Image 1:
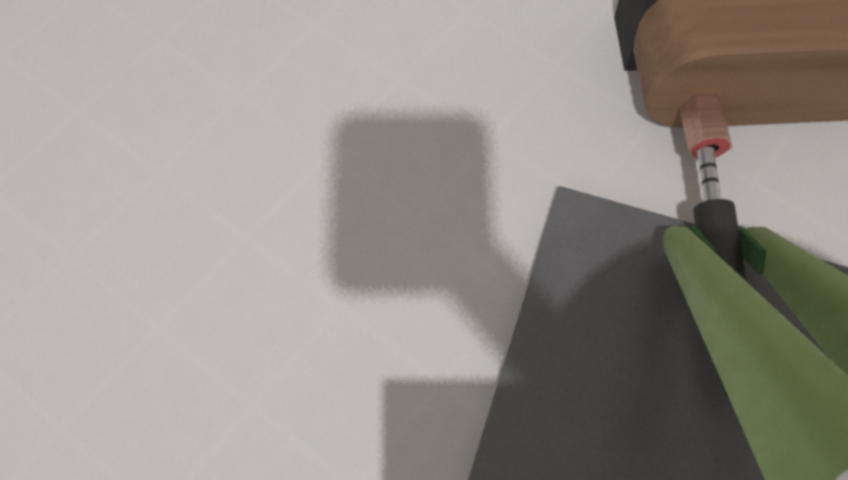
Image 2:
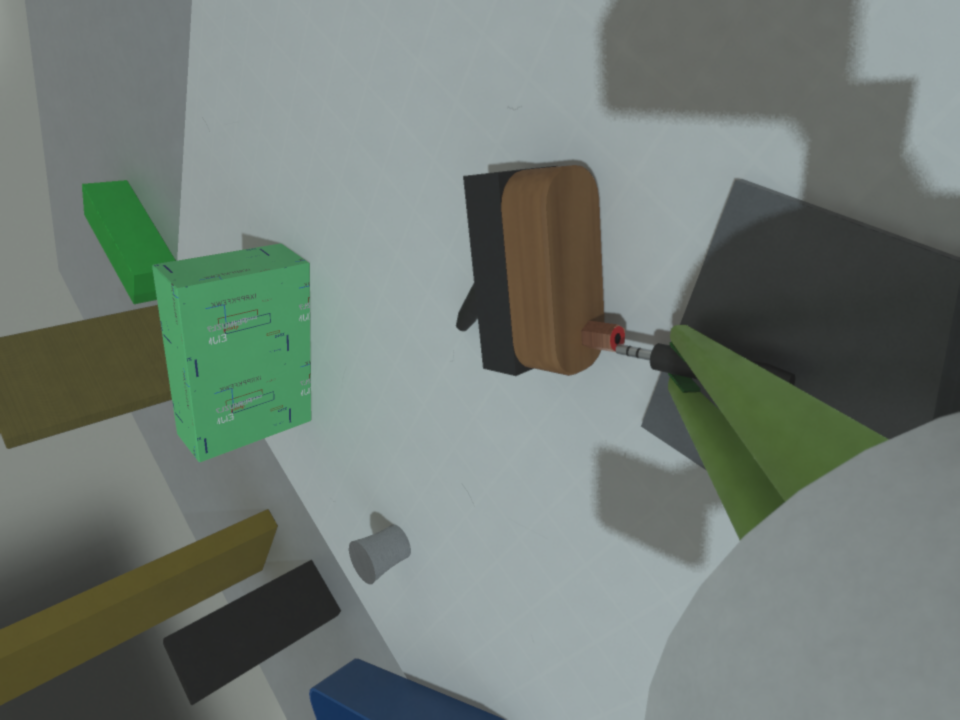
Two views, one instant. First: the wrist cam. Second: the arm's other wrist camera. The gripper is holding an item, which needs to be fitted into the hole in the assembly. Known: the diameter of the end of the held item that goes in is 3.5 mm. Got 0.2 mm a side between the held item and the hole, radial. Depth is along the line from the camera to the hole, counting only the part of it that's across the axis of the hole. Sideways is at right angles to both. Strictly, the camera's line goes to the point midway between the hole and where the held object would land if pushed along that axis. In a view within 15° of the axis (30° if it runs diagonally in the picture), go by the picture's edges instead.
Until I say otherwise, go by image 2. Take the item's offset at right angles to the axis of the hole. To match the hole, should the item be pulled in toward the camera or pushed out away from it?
Pushed out
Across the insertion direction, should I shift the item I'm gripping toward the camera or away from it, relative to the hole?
I should shift it away from the camera.
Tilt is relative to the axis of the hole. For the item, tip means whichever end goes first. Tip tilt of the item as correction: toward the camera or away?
As correction, the tip should be tilted 4° away from the camera.
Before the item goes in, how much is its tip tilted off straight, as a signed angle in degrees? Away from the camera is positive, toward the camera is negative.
-4°
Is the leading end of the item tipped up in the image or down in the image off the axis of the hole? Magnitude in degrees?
Up, 2 degrees
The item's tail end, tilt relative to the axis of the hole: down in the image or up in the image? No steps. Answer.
Down
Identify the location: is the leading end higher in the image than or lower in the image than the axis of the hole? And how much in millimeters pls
Lower, 3.2 mm
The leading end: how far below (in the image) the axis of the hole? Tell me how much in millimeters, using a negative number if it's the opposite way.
3.2
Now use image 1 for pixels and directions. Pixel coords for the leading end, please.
[705, 149]
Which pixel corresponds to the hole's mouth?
[710, 148]
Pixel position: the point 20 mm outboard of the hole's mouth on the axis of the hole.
[729, 230]
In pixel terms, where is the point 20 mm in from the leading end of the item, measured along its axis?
[717, 233]
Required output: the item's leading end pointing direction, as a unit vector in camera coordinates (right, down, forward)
[0.00, -0.91, 0.41]
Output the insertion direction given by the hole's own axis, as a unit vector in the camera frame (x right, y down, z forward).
[-0.06, -0.89, 0.45]
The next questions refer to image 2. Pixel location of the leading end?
[617, 348]
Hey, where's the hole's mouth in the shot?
[617, 338]
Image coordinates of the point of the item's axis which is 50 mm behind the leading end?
[777, 381]
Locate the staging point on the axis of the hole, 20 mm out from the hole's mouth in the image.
[672, 346]
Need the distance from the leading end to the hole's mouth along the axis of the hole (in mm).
1.9 mm
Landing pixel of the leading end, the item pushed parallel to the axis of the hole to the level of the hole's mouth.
[612, 347]
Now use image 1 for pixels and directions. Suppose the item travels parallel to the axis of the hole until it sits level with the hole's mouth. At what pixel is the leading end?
[703, 141]
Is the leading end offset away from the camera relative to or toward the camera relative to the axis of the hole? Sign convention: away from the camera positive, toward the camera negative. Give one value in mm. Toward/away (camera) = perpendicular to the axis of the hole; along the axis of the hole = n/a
-3.7
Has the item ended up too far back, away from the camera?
No
